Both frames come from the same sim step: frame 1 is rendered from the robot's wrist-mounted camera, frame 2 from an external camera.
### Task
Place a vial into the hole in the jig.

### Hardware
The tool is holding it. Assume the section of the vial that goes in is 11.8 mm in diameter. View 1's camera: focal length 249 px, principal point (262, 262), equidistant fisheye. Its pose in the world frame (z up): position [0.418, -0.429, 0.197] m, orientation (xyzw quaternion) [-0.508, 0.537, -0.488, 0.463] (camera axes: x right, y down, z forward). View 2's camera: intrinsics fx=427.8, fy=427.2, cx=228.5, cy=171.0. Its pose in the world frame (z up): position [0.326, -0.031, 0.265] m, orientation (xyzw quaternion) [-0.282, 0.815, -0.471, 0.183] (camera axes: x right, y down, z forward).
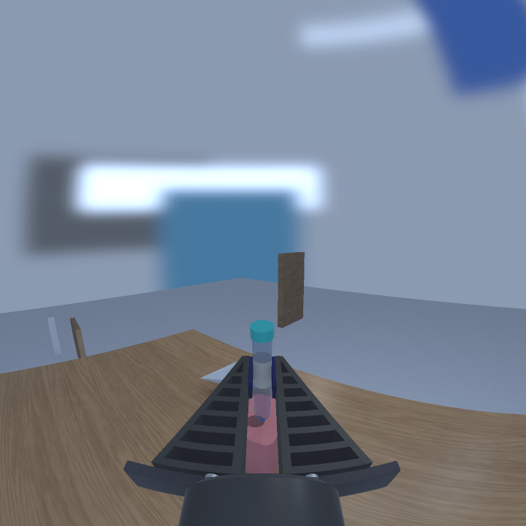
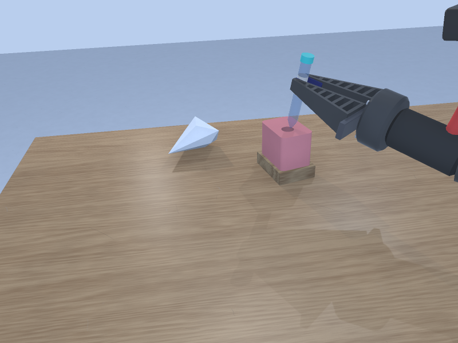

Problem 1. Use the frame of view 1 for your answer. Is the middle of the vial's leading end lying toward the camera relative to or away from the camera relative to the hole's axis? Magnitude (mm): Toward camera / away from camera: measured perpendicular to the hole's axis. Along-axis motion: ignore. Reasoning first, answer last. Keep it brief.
View 1: bottom at (262, 421), hole at (255, 421)
View 2: bottom at (290, 127), hole at (287, 129)
Let g be the gap along the axis, d the offset away from view 1's camera, and s the offset to the right in view 1
s ≈ 5.7 mm
In view 1 it looks -0.2 mm out along the axis: 0.75 g + 0.67 d - 0.01 s = -0.2
In view 2 it looks 3.7 mm across the axis (right is positive): -0.83 d + 0.55 s = 3.7
Solving: g = 0.4 mm, d = -0.7 mm
Final answer: 0.7 mm toward
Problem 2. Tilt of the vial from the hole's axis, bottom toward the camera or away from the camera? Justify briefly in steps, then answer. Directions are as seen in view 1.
If it were straight, the vial would be seen about 48° from end-on
It's seen about 37° from end-on
Its rear end leans 48 - 37 = 11° toward the camera, so its bottom points away from the camera
Final answer: away
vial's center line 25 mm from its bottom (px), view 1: (262, 401)
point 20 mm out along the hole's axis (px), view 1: (254, 402)
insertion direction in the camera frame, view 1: [0.00, 1.00, 0.09]
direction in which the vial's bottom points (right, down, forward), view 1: [0.00, 0.96, 0.29]
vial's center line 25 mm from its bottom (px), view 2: (295, 108)
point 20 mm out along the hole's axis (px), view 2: (288, 113)
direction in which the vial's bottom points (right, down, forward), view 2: [-0.12, 0.79, 0.60]
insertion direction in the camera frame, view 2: [0.03, 0.87, 0.49]
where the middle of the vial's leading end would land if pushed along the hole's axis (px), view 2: (290, 127)
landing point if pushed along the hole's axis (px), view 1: (262, 421)
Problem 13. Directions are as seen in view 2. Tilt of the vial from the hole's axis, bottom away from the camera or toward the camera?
away
